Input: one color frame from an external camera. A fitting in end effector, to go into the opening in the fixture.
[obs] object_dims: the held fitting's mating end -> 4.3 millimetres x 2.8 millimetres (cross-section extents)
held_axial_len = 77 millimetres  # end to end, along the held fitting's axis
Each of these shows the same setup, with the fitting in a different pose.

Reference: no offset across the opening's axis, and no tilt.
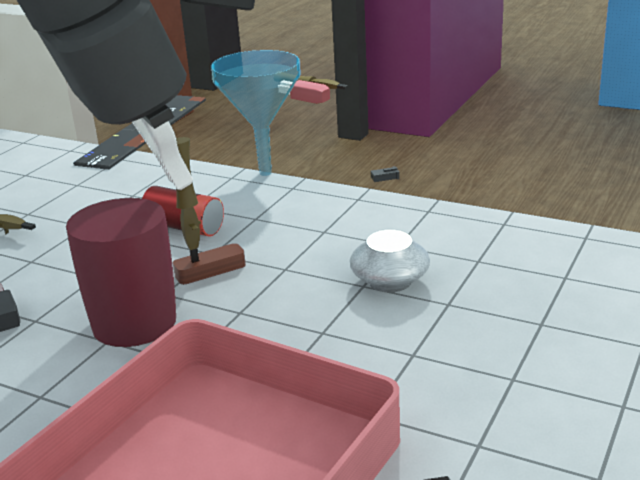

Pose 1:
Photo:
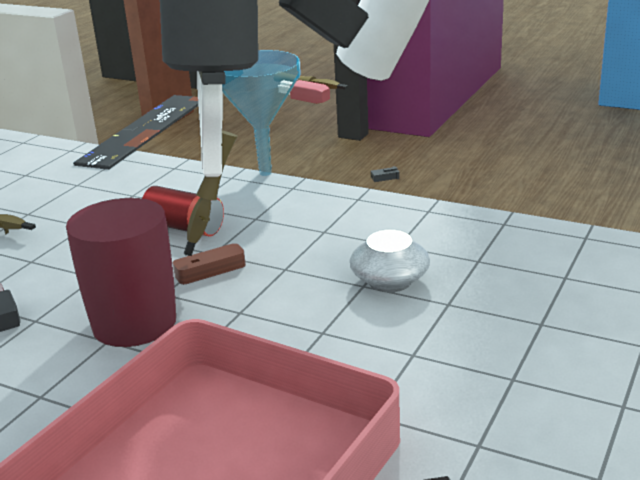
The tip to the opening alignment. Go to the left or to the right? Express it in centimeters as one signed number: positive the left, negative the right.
-0.4
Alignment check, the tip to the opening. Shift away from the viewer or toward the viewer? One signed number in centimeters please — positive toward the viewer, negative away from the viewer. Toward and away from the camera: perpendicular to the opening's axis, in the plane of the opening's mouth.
-0.1
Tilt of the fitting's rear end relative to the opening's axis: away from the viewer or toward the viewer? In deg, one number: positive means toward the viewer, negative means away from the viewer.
-9
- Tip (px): [187, 254]
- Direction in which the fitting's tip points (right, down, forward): [-0.33, 0.91, 0.24]

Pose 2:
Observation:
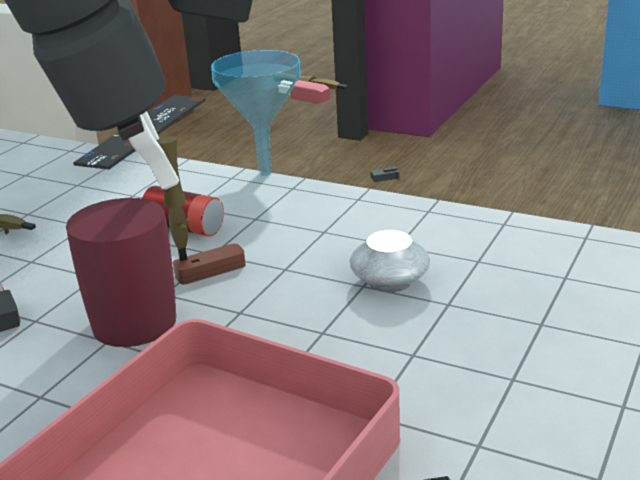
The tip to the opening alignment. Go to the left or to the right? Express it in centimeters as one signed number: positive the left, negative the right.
-0.7
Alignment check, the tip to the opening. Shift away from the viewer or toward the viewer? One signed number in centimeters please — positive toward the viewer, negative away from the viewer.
+0.3
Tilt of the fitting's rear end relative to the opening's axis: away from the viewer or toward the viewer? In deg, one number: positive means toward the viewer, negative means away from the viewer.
0
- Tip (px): [183, 259]
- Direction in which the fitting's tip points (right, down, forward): [0.05, 0.88, 0.47]

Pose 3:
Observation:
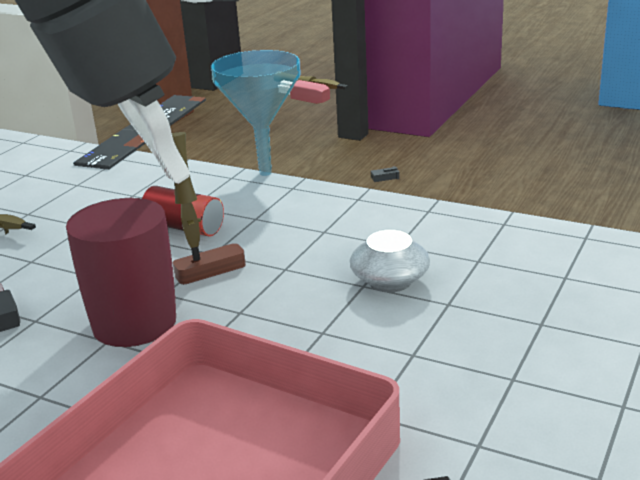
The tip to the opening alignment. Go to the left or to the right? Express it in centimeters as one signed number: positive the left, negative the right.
+0.1
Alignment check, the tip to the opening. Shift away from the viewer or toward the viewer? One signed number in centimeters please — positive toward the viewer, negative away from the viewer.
-0.2
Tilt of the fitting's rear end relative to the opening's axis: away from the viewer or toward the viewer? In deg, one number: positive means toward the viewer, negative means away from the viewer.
-8
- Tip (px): [196, 259]
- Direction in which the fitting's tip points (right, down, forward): [0.12, 0.93, 0.35]

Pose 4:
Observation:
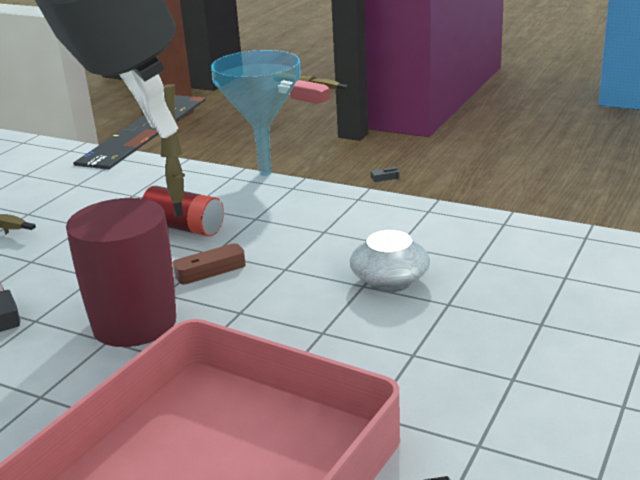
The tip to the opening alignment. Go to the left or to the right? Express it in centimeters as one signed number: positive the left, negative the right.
-0.6
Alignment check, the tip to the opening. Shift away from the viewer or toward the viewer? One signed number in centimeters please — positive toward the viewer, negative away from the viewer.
+0.9
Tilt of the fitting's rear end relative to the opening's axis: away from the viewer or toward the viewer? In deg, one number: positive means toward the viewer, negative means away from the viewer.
-8
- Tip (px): [179, 215]
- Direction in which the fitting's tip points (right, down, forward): [0.06, 0.94, 0.34]

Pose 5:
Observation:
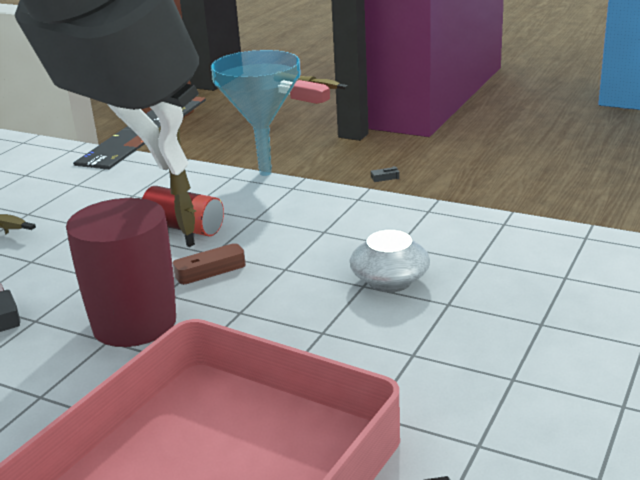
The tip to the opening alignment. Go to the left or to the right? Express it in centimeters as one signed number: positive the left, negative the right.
-0.1
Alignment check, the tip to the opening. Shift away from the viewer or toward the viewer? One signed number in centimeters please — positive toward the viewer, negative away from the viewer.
+0.3
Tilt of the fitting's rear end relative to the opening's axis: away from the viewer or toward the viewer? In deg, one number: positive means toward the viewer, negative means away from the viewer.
+2
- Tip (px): [190, 245]
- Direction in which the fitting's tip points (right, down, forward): [0.08, 0.86, 0.50]

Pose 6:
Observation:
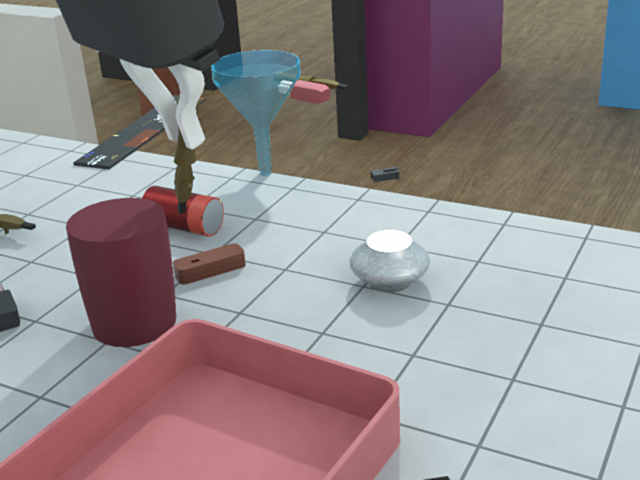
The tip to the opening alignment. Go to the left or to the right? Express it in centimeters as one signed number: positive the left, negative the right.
-0.4
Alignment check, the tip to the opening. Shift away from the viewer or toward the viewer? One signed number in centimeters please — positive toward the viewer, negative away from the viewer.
+0.6
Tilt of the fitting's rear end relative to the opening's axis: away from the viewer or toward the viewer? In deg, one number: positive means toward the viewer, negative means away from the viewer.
+14
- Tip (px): [181, 212]
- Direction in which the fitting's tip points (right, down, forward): [-0.15, 0.75, 0.64]

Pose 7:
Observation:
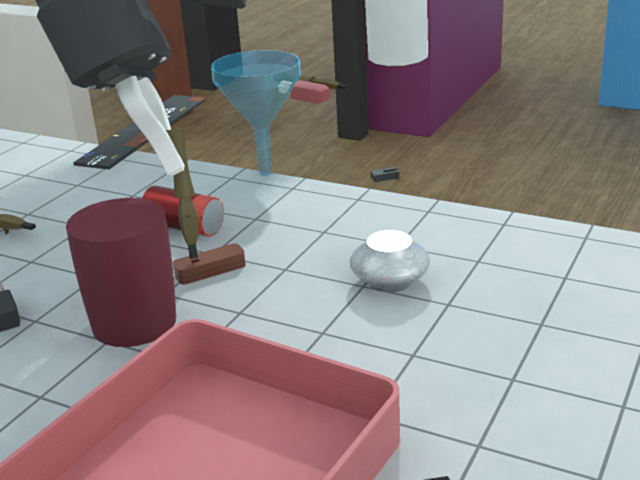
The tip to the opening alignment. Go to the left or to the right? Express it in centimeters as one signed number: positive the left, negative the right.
-0.1
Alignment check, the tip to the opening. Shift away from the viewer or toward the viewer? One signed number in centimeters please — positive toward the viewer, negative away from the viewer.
-0.2
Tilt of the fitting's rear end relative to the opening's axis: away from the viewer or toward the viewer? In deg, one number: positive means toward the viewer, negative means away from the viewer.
-20
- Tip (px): [193, 258]
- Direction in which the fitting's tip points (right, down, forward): [0.12, 0.98, 0.15]
